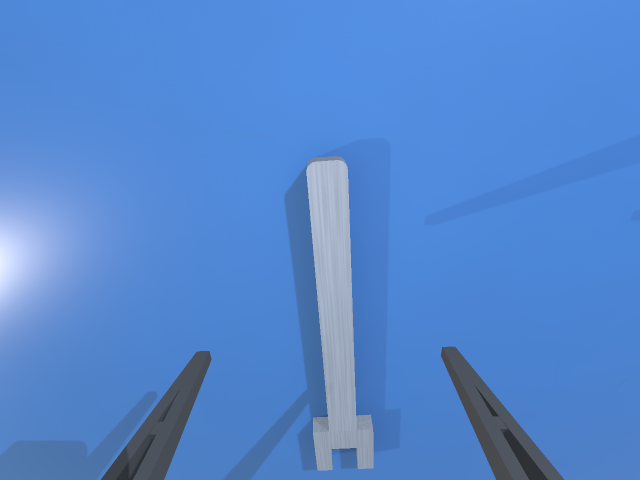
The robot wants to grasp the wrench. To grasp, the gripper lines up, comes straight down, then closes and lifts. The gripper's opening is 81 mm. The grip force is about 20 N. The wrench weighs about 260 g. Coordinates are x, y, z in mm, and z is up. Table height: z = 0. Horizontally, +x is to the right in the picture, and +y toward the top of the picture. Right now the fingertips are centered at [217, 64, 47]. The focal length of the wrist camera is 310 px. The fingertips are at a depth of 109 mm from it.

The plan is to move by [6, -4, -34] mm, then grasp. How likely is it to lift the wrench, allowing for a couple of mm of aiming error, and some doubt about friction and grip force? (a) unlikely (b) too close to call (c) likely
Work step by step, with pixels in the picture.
Open fingertips: [248, 307] and [425, 303]
Their height above the table: 13 mm
Way in: clear.
Between the pads: nothing. They close 4 mm short of it.
Answer: a

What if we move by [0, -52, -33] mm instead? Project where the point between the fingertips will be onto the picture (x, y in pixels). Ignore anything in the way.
[323, 383]

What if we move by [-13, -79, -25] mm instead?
[299, 433]

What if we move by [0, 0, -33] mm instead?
[324, 298]

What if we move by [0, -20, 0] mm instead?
[325, 394]

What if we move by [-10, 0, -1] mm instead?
[297, 351]
